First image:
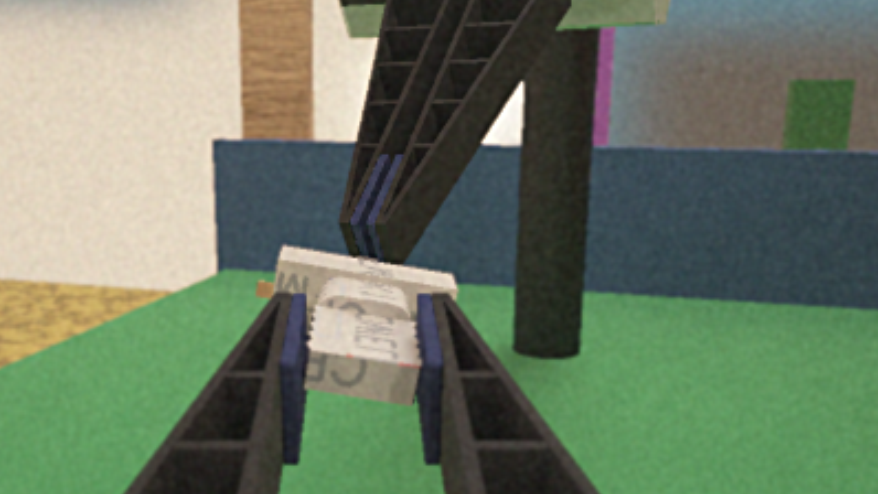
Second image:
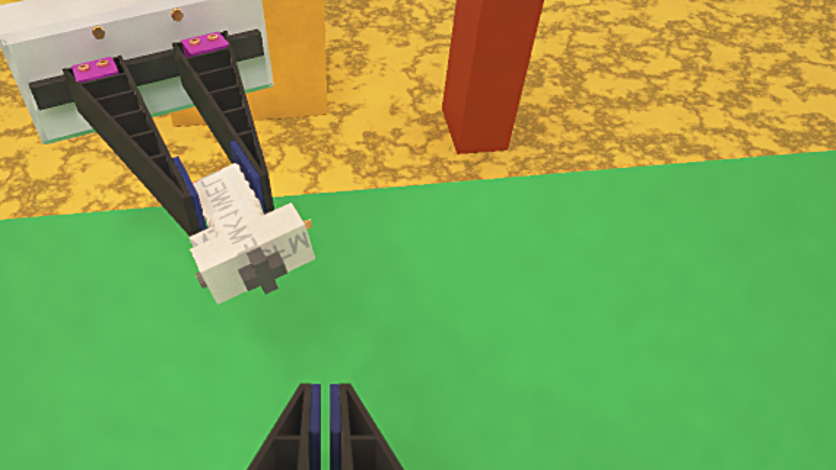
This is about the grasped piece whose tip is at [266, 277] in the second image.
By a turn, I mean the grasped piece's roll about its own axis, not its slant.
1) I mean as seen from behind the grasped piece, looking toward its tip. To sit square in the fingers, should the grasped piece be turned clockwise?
no
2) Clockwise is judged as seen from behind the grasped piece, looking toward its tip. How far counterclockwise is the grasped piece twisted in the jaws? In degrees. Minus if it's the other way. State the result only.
-10
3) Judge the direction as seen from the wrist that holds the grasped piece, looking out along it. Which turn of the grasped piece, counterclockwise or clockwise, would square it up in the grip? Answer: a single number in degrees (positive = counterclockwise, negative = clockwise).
10
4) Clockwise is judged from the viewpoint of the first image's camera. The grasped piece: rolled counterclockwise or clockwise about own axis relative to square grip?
clockwise
